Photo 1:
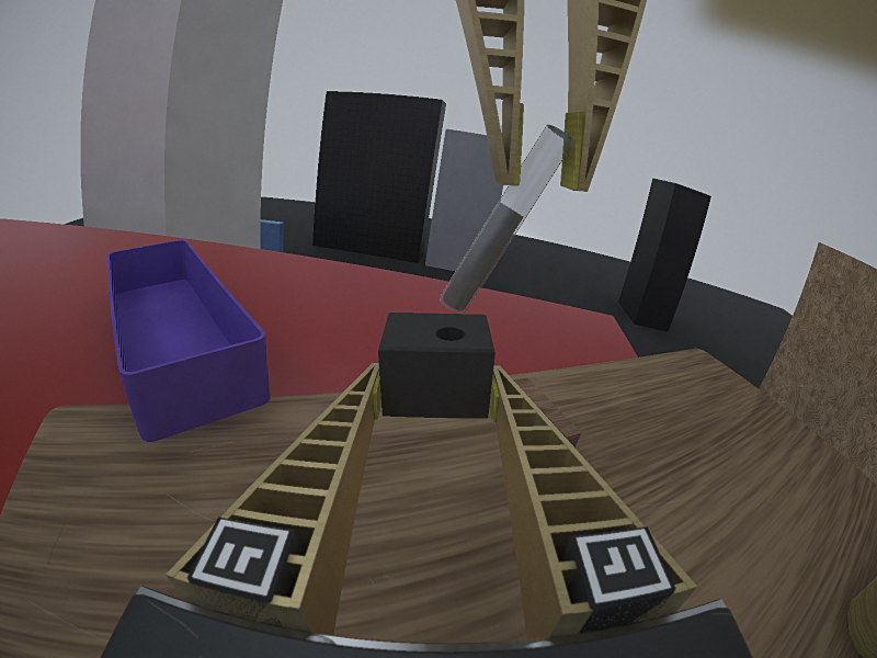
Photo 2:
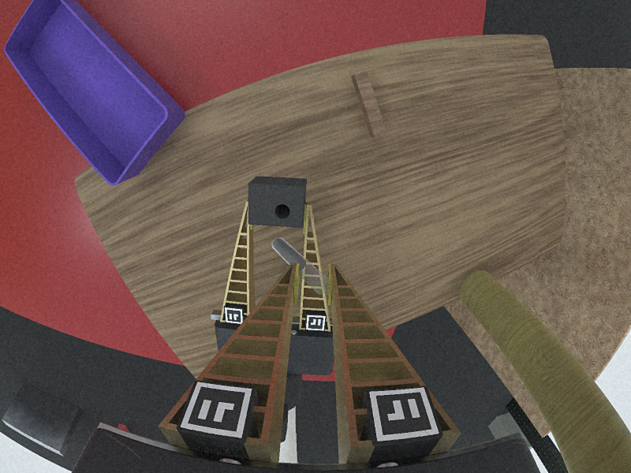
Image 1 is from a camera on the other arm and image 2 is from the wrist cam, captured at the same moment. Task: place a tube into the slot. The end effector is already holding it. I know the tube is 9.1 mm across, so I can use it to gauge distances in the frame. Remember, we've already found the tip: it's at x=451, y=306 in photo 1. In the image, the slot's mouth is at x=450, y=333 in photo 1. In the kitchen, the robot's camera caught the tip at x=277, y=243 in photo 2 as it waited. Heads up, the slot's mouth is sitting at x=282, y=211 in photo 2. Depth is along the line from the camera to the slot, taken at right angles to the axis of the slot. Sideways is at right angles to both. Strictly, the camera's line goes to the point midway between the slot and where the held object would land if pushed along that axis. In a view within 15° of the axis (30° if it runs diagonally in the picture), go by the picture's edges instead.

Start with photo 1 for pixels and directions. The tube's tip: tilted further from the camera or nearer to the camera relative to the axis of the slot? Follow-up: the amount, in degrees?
Nearer, 3°
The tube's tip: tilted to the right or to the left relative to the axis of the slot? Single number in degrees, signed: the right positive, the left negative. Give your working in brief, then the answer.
Tip at x=451, y=306
50 mm back along its center line: x=541, y=163
If it were straight, that would be at x=457, y=136
The difference has a component of 86.5 px to the right
At about 3.63 px/mm, that's 86.5 / 3.63 = 23.8 mm
Its tail end leans asin(23.8 / 50) = 28° that way, so its tip points to the left
Answer: -28
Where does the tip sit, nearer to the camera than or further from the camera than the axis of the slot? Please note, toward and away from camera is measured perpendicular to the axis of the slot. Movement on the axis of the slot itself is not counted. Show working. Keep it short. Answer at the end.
Photo 1: tip at x=451, y=306, slot at x=450, y=333
Photo 2: tip at x=277, y=243, slot at x=282, y=211
Let g be the gap along the axis, d the offset away from photo 1's camera, and s the offset to the right in photo 1
s ≈ 0.0 mm
In photo 1 it looks 8.3 mm out along the axis: 0.89 g + 0.46 d = 8.3
In photo 2 it looks 20.4 mm out along the axis: 0.31 g - 0.91 d - 0.27 s = 20.4
Solving: g = 17.8 mm, d = -16.4 mm
Answer: Nearer
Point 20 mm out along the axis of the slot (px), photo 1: x=452, y=281
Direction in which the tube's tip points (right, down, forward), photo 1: [-0.50, 0.79, 0.36]
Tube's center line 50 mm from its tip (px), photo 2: x=313, y=276
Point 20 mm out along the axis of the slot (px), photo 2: x=278, y=220
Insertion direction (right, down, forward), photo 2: [0.01, -0.37, 0.93]
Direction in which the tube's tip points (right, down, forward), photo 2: [-0.47, -0.33, 0.82]
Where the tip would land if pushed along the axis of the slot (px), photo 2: x=280, y=233
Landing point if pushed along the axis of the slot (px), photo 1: x=449, y=356
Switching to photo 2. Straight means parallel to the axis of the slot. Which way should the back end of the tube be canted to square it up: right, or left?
It should be canted left.
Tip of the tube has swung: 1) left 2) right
1
